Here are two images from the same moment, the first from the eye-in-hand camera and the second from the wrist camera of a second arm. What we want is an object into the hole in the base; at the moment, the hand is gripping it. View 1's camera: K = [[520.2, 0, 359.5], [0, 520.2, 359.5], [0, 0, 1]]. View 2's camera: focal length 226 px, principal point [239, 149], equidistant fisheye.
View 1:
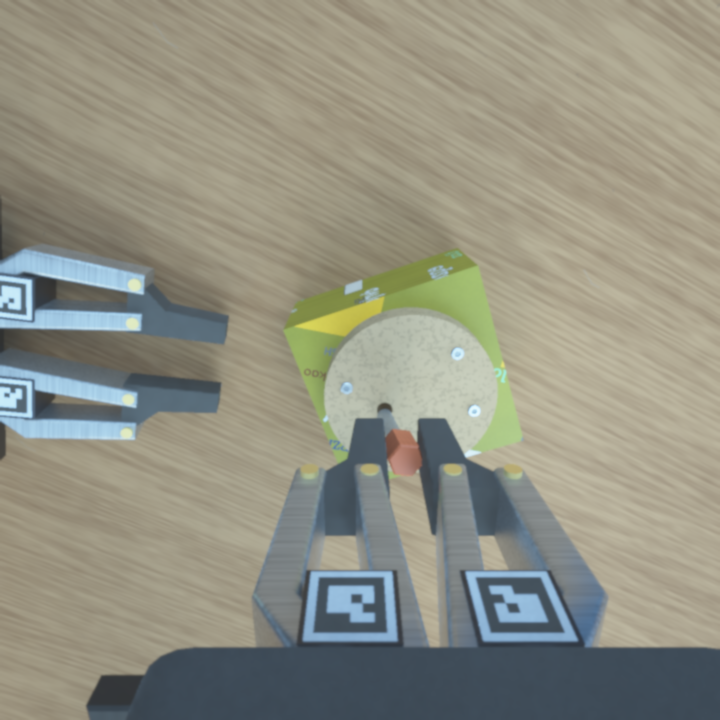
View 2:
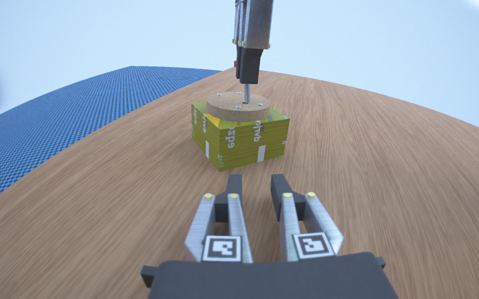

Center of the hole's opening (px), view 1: [384, 409]
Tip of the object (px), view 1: [384, 416]
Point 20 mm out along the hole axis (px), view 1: [387, 437]
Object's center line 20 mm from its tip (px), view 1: [396, 440]
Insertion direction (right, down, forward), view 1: [0.00, -0.35, 0.94]
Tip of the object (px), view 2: [247, 102]
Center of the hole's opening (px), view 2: [245, 103]
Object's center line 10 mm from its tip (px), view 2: [247, 91]
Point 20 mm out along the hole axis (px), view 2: [246, 81]
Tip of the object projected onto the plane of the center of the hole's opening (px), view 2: [247, 103]
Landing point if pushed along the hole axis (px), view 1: [384, 415]
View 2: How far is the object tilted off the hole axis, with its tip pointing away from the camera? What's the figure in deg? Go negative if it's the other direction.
-7
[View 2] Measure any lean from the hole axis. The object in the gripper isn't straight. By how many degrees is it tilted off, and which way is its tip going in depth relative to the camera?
7°, tip toward the camera
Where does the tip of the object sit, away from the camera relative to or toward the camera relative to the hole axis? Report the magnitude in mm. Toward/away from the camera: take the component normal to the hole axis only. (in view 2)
0.4 mm away
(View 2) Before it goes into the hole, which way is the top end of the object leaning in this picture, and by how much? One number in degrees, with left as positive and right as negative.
6°
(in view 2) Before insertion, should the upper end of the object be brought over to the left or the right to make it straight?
right
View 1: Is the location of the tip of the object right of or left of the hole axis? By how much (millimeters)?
0.3 mm left
